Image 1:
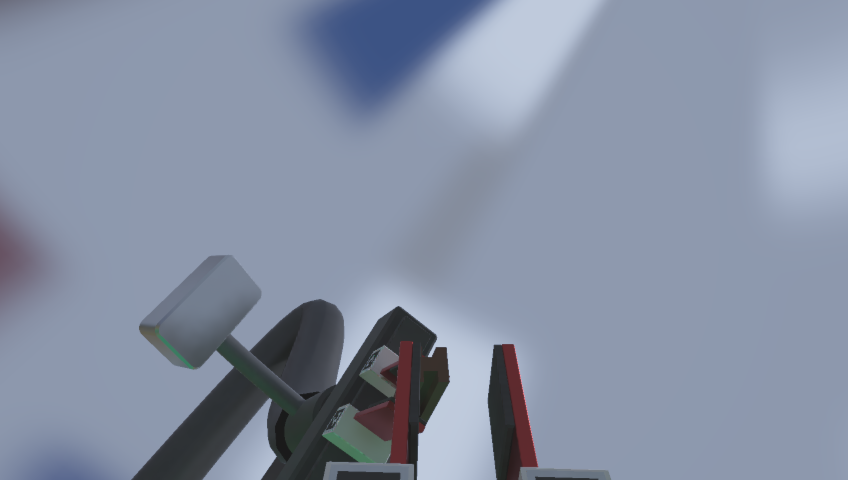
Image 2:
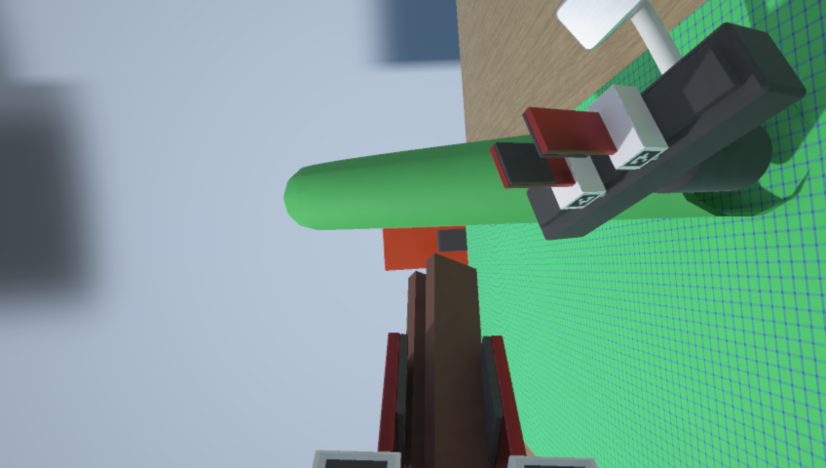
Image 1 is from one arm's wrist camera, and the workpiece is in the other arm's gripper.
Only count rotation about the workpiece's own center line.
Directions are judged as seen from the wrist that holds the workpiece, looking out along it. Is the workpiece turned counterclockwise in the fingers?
No
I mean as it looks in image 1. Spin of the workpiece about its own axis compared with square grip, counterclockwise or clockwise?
Counterclockwise
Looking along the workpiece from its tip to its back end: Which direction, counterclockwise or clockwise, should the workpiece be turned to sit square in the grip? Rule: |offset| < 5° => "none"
Clockwise
